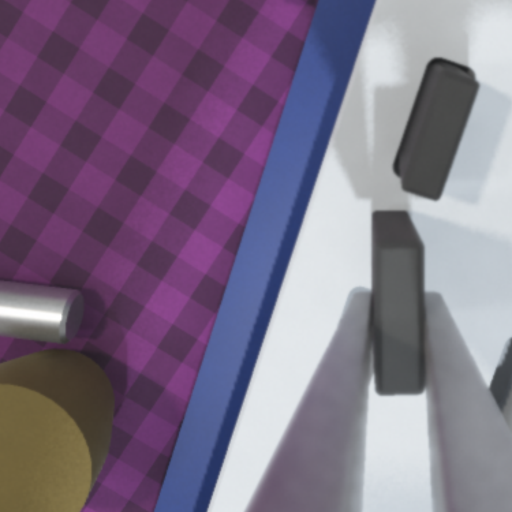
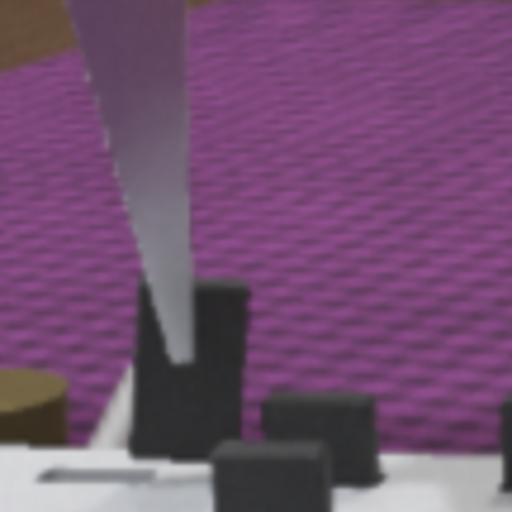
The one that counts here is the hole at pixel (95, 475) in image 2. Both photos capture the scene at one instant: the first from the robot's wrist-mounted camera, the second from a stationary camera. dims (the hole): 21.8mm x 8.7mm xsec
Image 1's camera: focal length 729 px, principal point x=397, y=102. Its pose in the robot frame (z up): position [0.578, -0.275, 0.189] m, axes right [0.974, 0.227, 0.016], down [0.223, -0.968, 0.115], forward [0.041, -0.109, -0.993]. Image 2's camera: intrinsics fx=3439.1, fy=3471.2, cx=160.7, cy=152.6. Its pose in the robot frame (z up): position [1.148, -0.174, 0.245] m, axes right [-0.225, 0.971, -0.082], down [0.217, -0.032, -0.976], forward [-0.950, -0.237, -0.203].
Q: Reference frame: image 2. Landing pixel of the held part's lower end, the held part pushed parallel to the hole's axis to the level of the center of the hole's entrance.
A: x=184, y=478
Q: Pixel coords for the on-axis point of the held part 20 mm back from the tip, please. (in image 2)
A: x=190, y=348
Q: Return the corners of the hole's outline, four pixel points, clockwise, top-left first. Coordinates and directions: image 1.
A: x=352, y=283, x=399, y=298, x=360, y=410, x=313, y=396
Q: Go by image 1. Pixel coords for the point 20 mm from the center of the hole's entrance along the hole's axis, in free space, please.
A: x=351, y=408
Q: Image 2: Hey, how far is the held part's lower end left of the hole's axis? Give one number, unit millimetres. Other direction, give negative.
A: -15.6
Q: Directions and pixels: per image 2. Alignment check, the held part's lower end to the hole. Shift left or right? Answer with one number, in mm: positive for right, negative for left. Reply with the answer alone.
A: -15.6
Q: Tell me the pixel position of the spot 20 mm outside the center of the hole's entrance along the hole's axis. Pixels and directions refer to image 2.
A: x=85, y=365
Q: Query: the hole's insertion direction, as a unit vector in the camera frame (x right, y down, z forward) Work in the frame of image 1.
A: [-0.02, -0.12, 0.99]
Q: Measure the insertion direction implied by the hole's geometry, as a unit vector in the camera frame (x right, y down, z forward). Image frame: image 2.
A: [0.08, 0.98, 0.20]
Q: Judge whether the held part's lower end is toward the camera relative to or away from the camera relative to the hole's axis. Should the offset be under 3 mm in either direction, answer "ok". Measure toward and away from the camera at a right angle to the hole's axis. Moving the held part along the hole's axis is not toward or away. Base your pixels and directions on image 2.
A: toward
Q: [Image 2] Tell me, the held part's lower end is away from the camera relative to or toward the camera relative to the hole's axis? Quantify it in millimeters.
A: 6.4 mm toward
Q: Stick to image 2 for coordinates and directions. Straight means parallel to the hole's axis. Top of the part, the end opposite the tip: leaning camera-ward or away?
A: Camera-ward
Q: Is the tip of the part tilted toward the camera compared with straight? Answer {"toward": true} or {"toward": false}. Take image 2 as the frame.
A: {"toward": false}
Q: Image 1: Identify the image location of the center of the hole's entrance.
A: x=356, y=347
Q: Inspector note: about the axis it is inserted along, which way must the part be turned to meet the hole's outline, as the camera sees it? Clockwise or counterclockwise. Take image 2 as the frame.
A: clockwise
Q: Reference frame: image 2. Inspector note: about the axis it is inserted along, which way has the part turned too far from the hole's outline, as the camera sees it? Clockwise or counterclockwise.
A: counterclockwise
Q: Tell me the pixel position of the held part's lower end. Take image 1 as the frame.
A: x=390, y=267
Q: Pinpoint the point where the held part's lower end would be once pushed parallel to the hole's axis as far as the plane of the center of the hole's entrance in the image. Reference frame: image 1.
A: x=390, y=260
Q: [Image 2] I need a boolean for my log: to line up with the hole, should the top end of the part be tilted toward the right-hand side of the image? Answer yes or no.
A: no
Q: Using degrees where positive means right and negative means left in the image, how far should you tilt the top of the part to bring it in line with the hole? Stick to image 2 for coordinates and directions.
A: -8°
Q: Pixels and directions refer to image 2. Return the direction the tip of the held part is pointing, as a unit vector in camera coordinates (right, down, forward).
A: [-0.06, 0.97, 0.24]
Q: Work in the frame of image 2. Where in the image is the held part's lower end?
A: x=183, y=459
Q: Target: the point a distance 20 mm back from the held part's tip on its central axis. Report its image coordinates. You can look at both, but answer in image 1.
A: x=395, y=295
